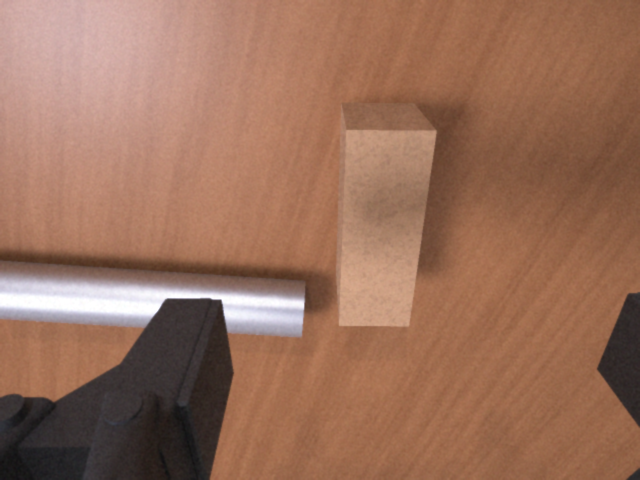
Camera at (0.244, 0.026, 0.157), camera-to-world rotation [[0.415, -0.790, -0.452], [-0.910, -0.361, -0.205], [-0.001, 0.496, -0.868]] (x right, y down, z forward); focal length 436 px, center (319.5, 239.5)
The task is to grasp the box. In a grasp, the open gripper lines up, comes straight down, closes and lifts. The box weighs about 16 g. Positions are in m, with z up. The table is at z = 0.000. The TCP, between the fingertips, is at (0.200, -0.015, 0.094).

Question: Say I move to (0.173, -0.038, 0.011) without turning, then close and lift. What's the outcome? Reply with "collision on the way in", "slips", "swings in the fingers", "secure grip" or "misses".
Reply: secure grip

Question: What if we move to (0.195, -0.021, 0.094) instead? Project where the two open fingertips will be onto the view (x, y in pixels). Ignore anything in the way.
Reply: (246, 362) and (613, 357)

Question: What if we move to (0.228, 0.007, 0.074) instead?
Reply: (186, 131) and (565, 125)
